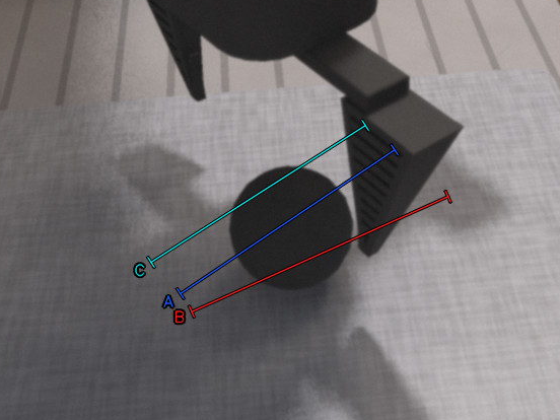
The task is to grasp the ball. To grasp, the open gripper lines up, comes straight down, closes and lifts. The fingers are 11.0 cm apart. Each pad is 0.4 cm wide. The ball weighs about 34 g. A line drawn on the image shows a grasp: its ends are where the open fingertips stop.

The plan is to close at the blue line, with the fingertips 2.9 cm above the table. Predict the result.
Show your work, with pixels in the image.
Open fingertips: [180, 293] and [394, 149]
Way in: clear.
The fingers overlap it by 1.9 cm from their tips.
Width at the pads: 4.5 cm
Once gripped, the pads press on it about 10° from head-on.
Weight: about 34 g
Center of mass: [291, 228], 0.1 cm horizontally from the middle of where it's gripped
The pads can hold that.
Answer: It's held firmly, and lifts cleanly.
